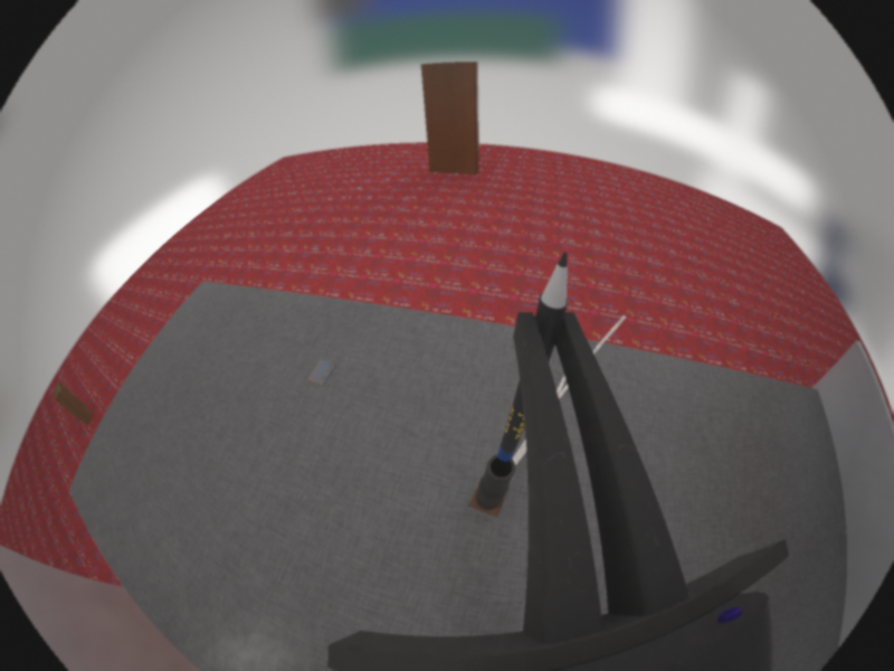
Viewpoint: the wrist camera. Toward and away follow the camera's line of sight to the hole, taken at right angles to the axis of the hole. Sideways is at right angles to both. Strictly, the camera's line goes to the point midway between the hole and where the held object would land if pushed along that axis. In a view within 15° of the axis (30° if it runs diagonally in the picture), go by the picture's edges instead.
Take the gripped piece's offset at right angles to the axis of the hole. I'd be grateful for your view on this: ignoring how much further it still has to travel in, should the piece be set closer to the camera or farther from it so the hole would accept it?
closer
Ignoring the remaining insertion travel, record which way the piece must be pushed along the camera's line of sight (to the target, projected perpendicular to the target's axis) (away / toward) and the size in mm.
Toward, 1.4 mm
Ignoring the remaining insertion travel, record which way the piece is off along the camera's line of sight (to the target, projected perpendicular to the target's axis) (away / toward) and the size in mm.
Away, 1.4 mm
